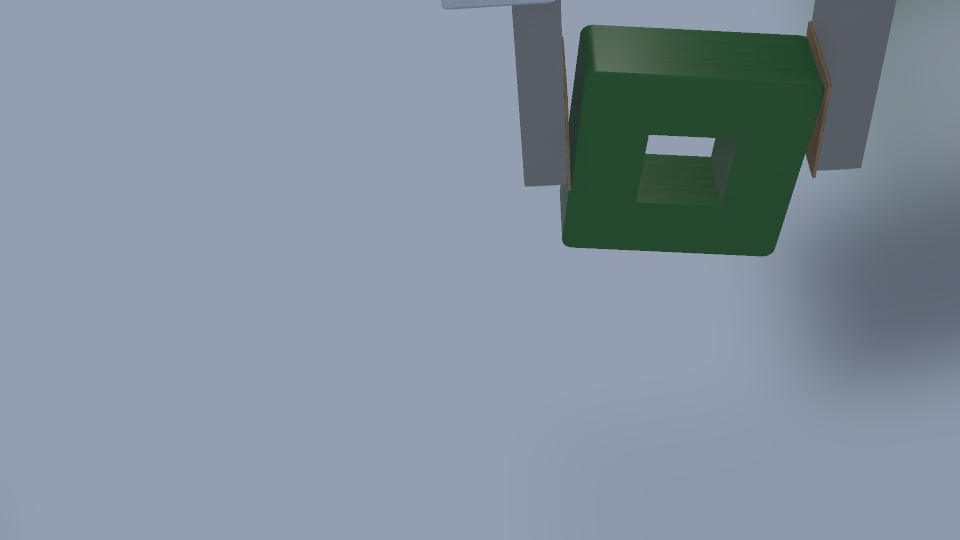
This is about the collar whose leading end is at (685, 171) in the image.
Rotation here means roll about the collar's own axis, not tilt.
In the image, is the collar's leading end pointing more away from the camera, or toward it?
Toward
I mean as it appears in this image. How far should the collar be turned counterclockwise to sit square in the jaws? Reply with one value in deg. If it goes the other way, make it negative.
+7
